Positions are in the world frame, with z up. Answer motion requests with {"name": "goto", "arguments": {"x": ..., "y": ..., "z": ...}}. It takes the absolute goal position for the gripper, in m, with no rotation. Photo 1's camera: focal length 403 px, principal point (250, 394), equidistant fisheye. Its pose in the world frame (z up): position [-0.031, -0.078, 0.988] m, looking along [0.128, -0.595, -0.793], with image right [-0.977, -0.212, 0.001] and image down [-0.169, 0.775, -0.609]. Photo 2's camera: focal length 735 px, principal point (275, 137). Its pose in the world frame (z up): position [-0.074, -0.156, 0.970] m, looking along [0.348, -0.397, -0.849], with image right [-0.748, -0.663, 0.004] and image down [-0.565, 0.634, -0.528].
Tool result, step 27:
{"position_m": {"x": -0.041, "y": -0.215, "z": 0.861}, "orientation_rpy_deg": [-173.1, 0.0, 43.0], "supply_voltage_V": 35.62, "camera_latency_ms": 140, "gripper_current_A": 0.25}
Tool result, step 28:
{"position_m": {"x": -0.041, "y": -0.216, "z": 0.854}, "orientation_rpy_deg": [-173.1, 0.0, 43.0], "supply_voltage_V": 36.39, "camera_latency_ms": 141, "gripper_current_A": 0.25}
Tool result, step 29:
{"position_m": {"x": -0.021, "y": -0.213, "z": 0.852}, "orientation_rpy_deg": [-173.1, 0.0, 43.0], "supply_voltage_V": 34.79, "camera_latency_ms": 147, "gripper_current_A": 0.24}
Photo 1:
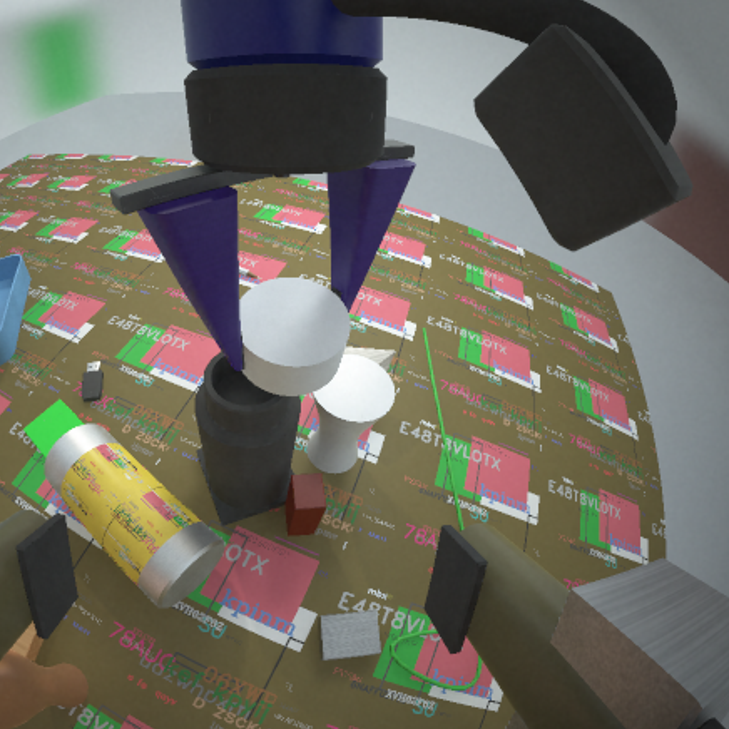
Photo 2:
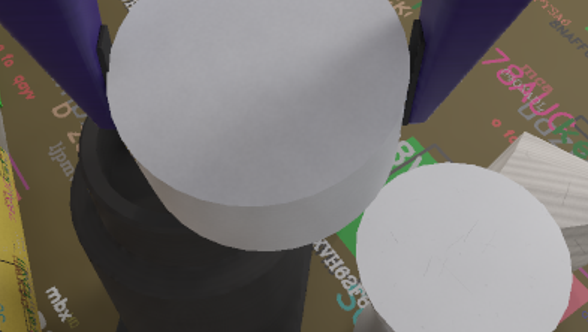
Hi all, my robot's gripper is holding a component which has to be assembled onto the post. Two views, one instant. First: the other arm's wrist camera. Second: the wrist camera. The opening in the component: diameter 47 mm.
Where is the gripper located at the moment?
{"x": -0.021, "y": -0.213, "z": 0.852}

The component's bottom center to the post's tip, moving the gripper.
{"name": "goto", "arguments": {"x": -0.002, "y": -0.205, "z": 0.837}}
